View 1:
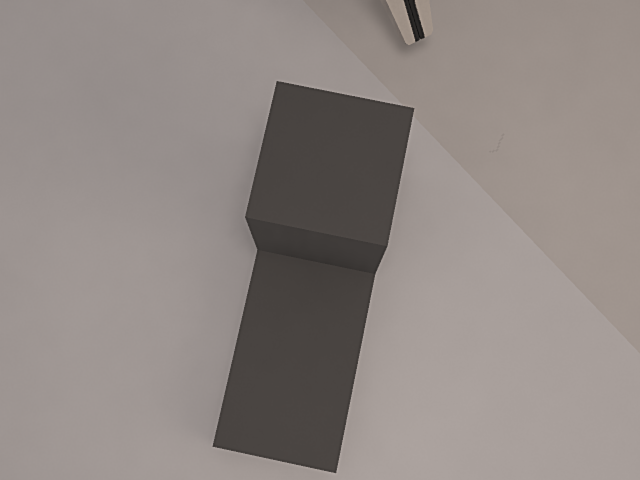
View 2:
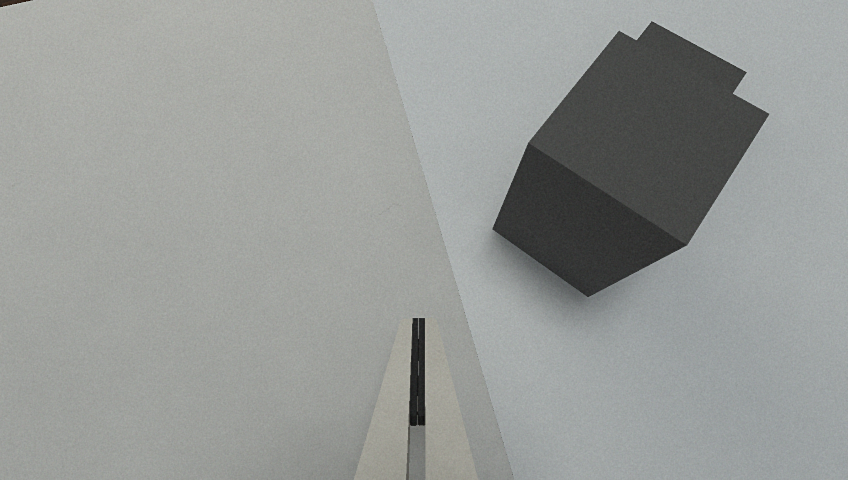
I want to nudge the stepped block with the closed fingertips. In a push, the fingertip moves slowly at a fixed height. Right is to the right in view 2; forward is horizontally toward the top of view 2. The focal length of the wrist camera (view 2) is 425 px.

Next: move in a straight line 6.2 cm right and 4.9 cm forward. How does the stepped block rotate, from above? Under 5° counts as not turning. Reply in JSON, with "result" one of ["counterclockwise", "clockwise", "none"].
{"result": "none"}
